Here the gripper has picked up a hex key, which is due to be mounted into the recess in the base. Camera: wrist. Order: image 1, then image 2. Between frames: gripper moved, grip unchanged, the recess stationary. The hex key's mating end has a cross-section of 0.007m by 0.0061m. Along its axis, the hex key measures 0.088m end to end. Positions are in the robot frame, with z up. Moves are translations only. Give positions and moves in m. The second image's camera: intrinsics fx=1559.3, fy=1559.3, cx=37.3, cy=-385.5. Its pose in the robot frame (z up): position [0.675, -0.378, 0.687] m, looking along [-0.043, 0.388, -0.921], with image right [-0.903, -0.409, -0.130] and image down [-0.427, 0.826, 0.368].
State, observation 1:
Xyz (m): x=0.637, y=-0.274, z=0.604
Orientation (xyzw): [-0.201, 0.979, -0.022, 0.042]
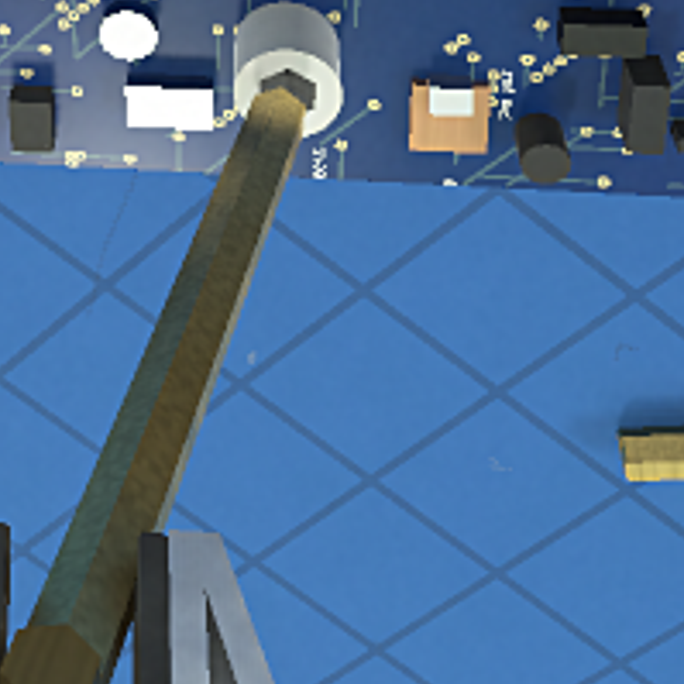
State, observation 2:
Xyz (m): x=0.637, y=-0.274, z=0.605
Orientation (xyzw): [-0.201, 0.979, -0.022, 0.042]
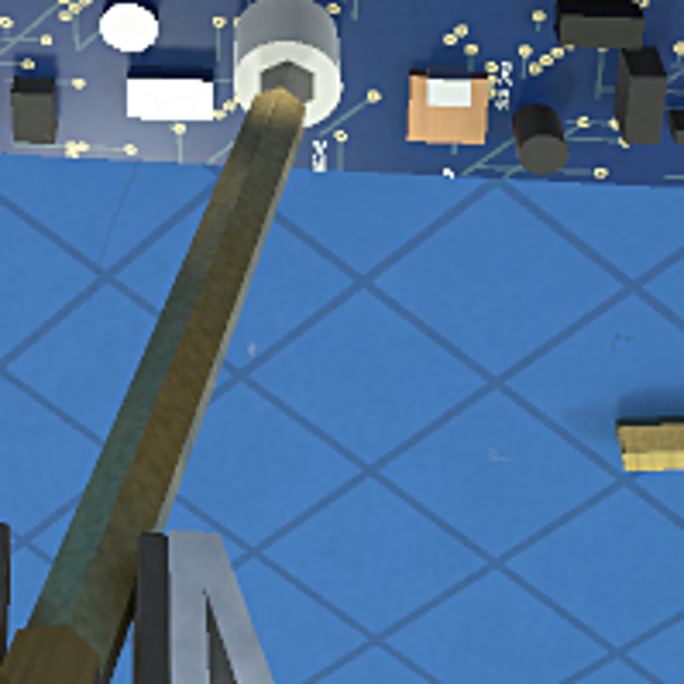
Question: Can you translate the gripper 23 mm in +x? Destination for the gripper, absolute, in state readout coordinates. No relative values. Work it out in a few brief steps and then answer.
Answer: Now at x=0.637, y=-0.274, z=0.605
Move by x=0.023, y=0.000, z=0.000
x: 0.637 + 0.023 = 0.660
y: -0.274 + 0.000 = -0.274
z: 0.605 + 0.000 = 0.605
Answer: x=0.660, y=-0.274, z=0.605
